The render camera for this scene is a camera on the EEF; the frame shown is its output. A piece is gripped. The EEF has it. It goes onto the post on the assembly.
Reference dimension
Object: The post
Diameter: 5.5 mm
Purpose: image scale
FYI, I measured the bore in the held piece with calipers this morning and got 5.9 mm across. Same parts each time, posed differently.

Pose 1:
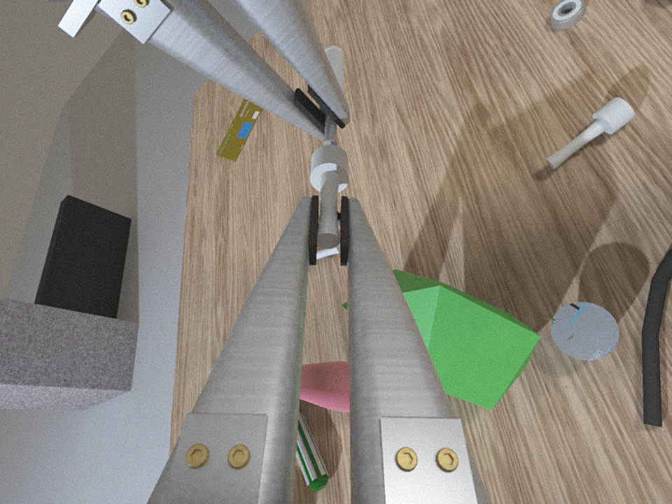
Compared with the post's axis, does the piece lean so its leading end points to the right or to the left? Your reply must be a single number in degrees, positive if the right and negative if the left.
0
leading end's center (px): [330, 160]
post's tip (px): [330, 145]
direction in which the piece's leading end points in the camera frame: [0.01, -0.76, 0.65]

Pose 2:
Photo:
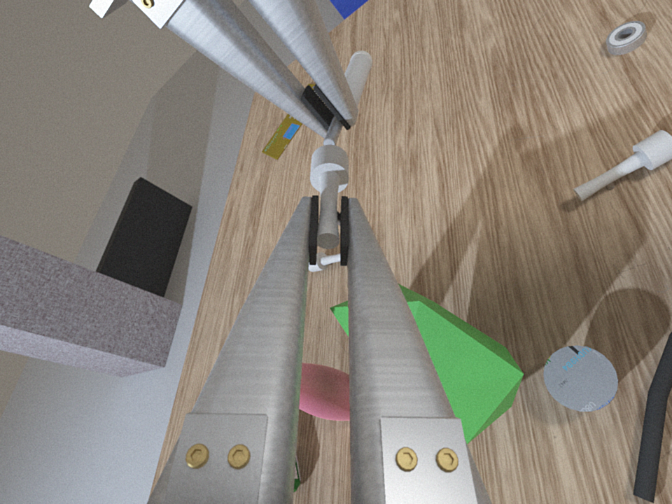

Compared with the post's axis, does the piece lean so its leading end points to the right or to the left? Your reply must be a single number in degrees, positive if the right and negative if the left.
-11
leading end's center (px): [330, 160]
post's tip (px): [329, 144]
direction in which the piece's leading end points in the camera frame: [0.01, -0.76, 0.65]
